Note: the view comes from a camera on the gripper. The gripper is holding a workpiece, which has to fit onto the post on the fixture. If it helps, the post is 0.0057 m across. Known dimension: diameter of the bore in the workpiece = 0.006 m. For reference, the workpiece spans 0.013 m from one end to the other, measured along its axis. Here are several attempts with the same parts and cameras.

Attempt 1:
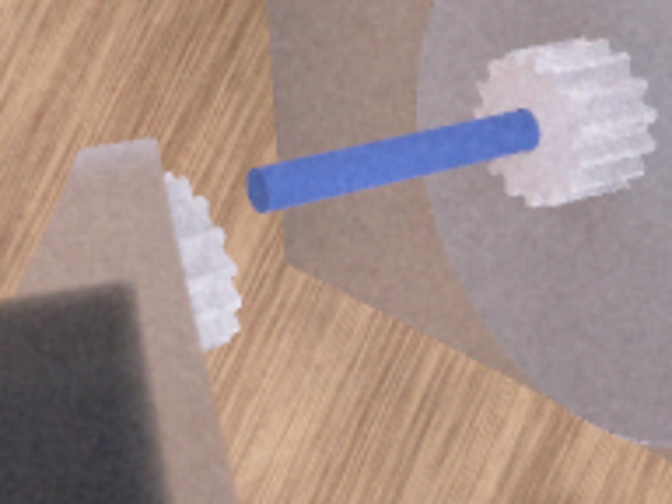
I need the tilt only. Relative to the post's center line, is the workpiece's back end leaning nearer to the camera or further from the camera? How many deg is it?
2 degrees further
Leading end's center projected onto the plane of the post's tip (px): [261, 240]
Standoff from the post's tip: 9 mm

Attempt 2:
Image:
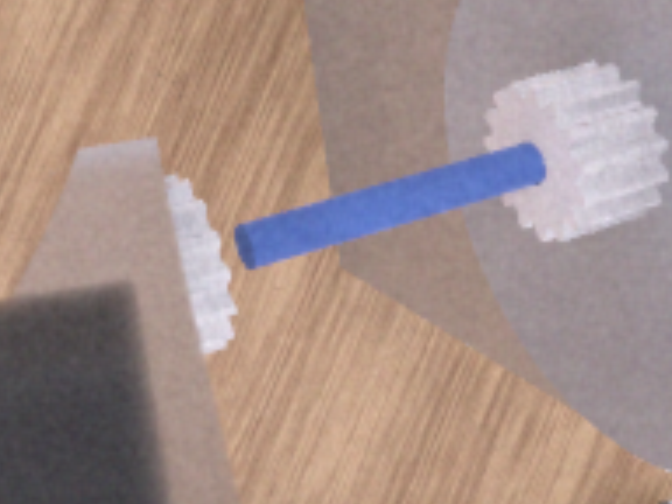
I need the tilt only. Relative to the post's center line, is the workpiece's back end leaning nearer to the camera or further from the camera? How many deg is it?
0 degrees
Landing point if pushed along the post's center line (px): [244, 246]
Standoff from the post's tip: 6 mm

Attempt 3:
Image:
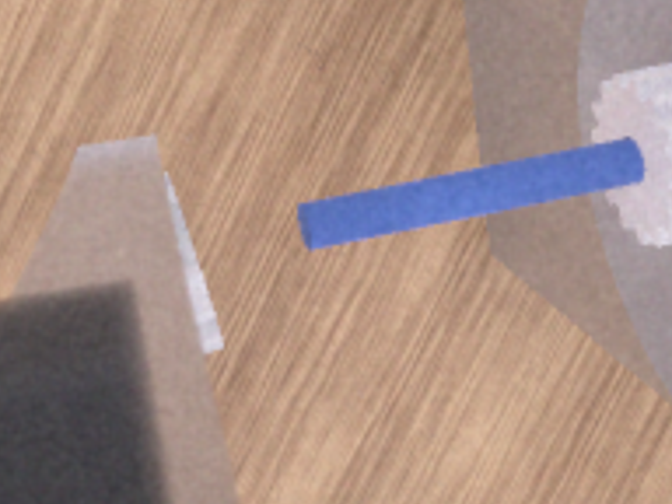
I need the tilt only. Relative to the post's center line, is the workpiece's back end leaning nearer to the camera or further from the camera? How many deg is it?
6 degrees further
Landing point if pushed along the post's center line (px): [304, 237]
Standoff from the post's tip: 14 mm
